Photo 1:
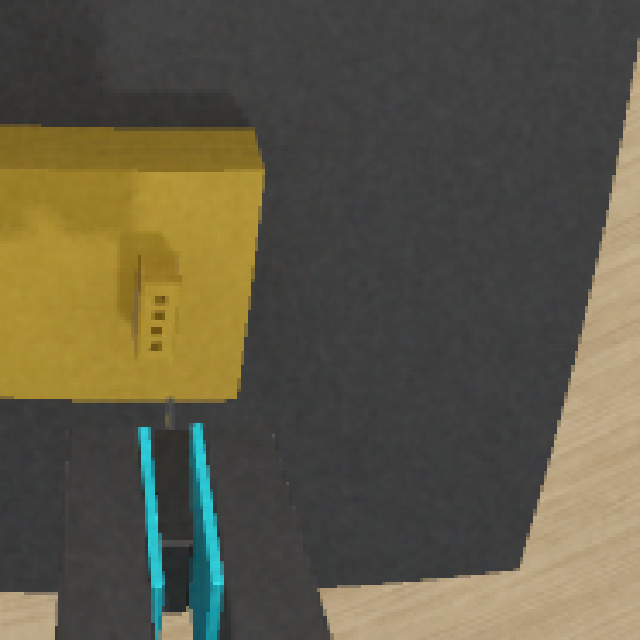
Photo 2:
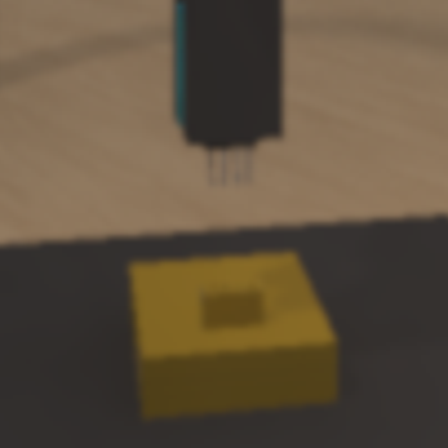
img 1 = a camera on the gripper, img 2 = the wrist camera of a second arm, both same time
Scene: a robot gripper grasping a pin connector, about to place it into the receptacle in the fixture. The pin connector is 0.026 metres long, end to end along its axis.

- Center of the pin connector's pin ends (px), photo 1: [169, 423]
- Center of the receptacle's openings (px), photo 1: [157, 324]
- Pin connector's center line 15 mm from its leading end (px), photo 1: [170, 508]
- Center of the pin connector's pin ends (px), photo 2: [230, 185]
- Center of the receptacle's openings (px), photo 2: [232, 285]
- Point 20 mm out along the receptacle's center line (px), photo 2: [230, 186]
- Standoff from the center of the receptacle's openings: 20.4 mm
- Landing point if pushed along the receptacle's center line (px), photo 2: [231, 286]
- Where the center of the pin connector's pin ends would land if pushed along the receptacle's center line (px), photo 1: [159, 324]
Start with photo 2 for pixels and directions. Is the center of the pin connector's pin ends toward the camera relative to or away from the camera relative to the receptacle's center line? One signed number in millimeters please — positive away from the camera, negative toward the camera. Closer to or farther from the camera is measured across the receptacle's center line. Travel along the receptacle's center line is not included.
-0.2
